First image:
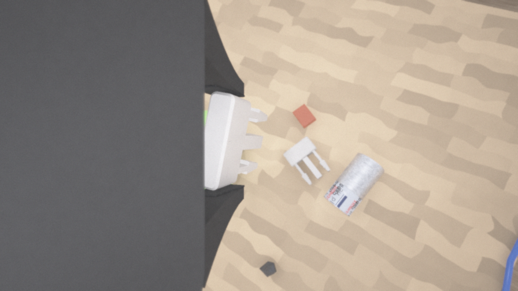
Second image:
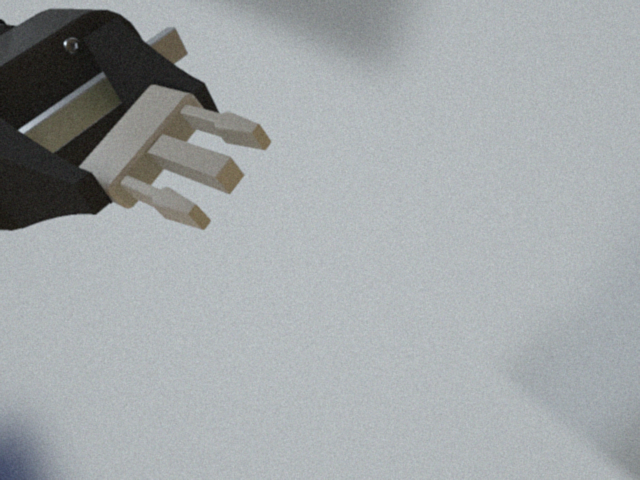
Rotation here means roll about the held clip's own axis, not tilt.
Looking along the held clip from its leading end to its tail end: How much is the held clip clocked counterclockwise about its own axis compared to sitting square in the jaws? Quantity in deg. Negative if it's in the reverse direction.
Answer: 12
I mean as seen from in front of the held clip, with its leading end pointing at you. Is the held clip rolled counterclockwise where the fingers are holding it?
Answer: Yes
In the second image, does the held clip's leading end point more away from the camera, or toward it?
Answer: Toward
